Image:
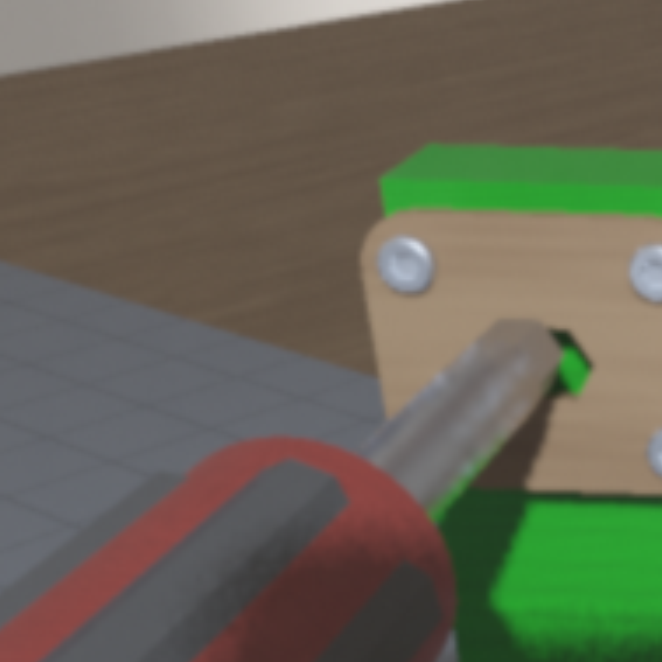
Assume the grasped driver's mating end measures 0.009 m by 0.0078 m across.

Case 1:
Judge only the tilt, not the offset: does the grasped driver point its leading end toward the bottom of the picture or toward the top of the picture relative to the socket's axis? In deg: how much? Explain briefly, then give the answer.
Leading end at [524, 353]
50 mm back along its center line: [358, 525]
If it were straight, that would be at [350, 546]
The difference has a component of 21.7 px toward the top of the picture
At about 10.94 px/mm, that's 21.7 / 10.94 = 2.0 mm
Its back end leans asin(2.0 / 50) = 2° that way, so its leading end points toward the bottom of the picture
Answer: 2° down

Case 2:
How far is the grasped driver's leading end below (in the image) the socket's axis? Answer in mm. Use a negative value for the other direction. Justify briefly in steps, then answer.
Leading end at [524, 353], socket at [551, 364]
Gap along the axis ≈ 7.8 mm
Pushed straight in, it lands at [545, 330]
Its miss has a component of 34.5 px toward the top of the picture
Scale that way ≈ 8.68 px/mm
Offset = 34.5 / 8.68 = 4.0 mm
Answer: -4.0

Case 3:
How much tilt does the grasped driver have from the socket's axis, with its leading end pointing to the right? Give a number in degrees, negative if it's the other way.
-1
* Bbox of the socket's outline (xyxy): [510, 327, 592, 400]
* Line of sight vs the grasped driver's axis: 24°
